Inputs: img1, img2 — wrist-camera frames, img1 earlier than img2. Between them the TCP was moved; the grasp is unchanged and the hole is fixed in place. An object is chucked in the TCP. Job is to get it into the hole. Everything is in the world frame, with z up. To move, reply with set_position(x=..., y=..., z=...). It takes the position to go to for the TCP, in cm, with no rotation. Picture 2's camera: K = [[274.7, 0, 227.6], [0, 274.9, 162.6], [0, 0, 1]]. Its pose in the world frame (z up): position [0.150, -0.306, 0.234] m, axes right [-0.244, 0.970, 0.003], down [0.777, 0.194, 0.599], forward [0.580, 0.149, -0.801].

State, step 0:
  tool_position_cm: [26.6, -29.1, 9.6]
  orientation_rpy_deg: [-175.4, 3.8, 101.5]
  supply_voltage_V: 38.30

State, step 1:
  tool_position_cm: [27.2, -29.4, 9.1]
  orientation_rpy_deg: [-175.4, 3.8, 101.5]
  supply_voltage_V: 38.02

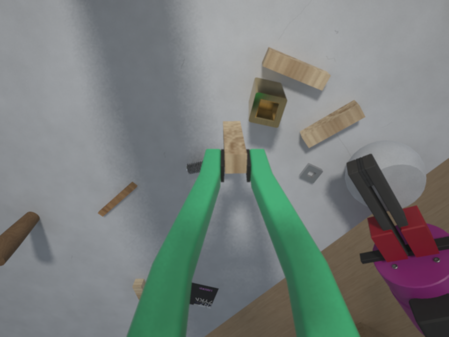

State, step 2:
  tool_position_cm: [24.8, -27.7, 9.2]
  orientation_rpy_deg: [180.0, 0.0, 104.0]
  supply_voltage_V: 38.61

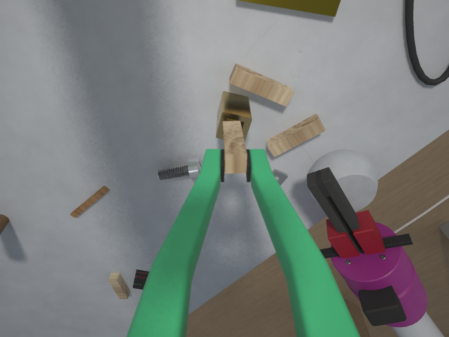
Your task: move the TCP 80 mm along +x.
set_position(x=32.8, y=-27.7, z=9.2)
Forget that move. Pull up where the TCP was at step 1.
[27.2, -29.4, 9.1]
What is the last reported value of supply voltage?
38.61 V
